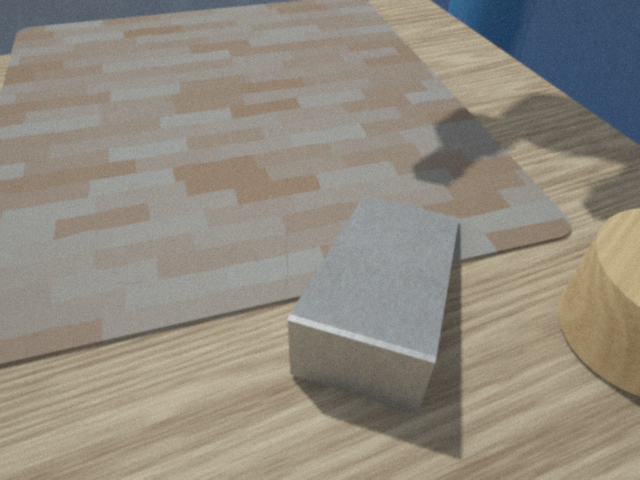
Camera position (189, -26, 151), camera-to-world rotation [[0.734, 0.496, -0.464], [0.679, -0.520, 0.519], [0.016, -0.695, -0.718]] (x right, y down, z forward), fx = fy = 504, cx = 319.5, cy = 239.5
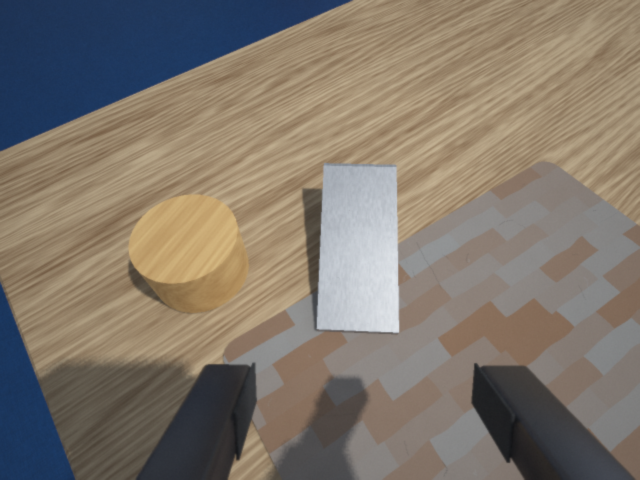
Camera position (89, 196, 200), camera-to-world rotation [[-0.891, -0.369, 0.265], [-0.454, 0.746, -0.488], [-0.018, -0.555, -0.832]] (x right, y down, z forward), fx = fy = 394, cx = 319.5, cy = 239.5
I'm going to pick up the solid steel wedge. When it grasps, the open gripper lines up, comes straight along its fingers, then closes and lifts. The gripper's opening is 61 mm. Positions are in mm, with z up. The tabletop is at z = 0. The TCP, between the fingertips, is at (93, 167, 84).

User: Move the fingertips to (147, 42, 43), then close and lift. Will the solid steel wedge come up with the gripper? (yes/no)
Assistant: no

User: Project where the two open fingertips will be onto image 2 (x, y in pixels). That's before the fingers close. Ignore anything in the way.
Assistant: (303, 151) and (412, 151)

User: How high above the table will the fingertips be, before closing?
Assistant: 43 mm
